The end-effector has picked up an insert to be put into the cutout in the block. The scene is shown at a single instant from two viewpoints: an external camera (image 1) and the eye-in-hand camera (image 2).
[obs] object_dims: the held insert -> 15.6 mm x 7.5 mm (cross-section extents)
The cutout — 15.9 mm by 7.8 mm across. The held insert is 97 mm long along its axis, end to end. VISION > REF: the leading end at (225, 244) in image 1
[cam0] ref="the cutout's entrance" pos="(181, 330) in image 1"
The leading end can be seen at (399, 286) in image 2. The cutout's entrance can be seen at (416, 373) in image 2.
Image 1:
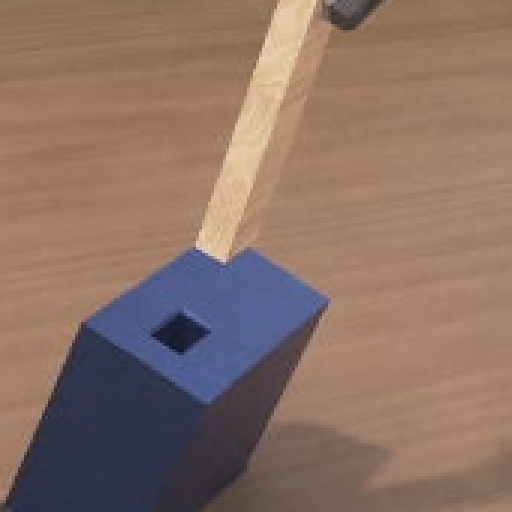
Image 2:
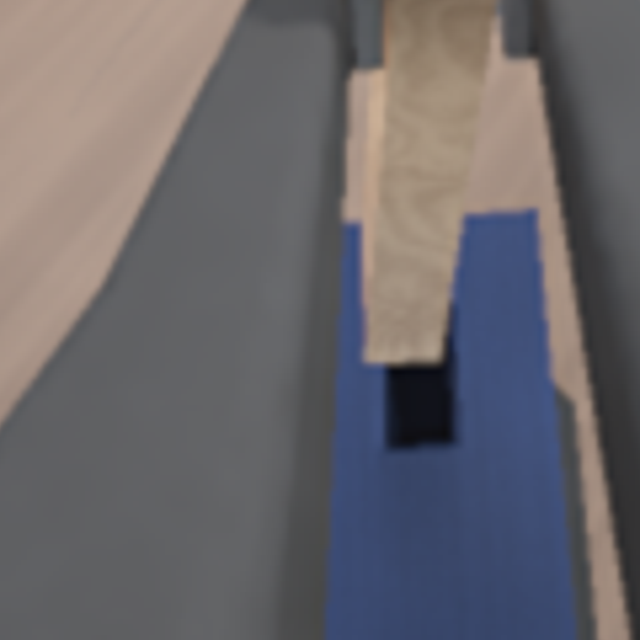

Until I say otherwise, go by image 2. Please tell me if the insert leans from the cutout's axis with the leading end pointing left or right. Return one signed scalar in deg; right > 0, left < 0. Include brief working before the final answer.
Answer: Leading end at (399, 286)
50 mm back along its center line: (426, 41)
If it were straight, that would be at (371, 43)
The difference has a component of 54.7 px right
At about 12.18 px/mm, that's 54.7 / 12.18 = 4.5 mm
Its tail end leans asin(4.5 / 50) = 5° that way, so its leading end points left
So: -5
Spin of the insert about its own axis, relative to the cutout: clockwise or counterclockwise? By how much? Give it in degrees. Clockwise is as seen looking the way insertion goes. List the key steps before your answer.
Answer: Across its leading end, its midline runs from (363, 288) to (436, 285)
Matched to the cutout, that would run from (363, 288) to (436, 285)
So it's rolled about 0°
So: 0°
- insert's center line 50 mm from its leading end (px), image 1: (297, 38)
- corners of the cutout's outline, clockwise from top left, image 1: (150, 333), (183, 309), (211, 328), (179, 352)
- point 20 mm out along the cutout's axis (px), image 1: (214, 260)
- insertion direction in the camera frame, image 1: [-0.43, 0.73, 0.53]
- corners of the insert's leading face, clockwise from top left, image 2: (361, 217), (432, 214), (439, 359), (365, 363)
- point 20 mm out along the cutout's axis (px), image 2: (409, 304)
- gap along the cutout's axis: 25.0 mm
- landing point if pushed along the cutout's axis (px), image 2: (410, 374)
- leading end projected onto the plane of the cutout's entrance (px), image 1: (184, 332)
